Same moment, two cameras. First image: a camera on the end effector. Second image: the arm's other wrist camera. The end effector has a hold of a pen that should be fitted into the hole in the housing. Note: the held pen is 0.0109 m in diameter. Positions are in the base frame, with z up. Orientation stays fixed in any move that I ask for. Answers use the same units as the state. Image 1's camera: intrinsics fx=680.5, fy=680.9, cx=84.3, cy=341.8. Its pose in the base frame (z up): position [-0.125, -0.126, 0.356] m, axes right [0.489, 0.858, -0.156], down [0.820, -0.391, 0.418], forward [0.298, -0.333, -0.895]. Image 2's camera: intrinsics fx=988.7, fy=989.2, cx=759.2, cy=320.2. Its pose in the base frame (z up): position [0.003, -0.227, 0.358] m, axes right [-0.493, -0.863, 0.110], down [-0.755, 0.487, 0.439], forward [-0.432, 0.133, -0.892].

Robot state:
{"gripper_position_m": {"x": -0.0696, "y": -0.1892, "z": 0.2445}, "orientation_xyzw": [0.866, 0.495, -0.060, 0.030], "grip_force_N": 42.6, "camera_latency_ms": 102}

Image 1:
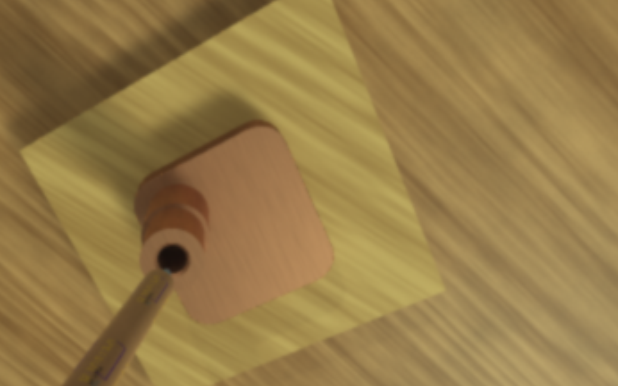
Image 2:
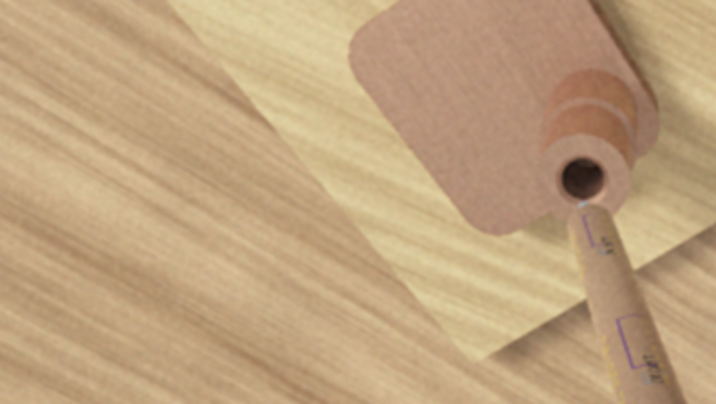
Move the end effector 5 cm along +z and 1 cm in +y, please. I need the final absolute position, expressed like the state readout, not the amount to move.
{"x": -0.0696, "y": -0.1792, "z": 0.2945}

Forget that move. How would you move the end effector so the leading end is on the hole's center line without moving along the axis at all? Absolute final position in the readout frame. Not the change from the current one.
{"x": -0.0684, "y": -0.1890, "z": 0.2445}
